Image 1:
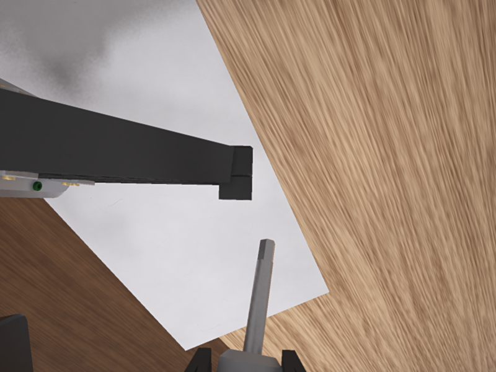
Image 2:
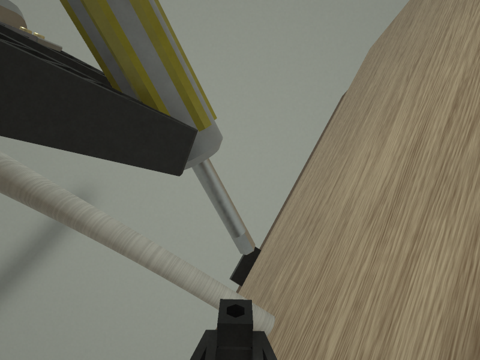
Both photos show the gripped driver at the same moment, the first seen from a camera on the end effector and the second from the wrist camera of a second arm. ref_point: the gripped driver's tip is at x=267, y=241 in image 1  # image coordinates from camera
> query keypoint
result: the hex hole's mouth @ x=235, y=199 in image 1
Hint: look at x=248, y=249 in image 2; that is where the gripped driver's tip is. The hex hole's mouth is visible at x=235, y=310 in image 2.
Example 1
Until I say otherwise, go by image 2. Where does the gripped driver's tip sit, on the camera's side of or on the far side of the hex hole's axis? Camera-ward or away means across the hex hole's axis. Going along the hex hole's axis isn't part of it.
Far side

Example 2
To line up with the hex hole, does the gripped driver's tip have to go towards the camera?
Yes

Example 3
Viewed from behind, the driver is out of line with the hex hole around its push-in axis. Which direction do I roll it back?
Counterclockwise

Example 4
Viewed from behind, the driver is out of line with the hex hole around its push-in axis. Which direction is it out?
Clockwise

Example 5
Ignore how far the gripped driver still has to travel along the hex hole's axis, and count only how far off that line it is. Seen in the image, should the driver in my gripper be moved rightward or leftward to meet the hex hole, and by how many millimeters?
Leftward, 4.4 mm

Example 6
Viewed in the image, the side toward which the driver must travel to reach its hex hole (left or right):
Left

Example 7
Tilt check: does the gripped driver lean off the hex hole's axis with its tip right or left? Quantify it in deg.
27° right

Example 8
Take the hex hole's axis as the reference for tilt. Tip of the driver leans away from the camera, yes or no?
Yes

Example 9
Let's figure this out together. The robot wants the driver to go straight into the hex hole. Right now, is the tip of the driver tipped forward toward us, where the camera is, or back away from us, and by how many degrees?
Back away from us, 10 degrees.
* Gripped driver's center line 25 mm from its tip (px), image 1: x=260, y=296
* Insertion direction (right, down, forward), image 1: [0.02, -1.00, 0.06]
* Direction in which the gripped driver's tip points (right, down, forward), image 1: [0.17, -0.85, 0.50]
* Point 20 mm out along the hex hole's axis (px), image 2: x=237, y=264
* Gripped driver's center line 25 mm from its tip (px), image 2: x=222, y=203
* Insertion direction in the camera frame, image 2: [-0.03, 0.98, 0.21]
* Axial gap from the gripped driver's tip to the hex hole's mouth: 18.8 mm
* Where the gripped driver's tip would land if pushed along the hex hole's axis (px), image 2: x=246, y=288
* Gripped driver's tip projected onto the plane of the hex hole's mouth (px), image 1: x=268, y=200

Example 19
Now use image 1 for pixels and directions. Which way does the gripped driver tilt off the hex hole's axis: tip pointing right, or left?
Right

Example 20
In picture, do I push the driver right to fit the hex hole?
No

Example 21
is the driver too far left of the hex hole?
no
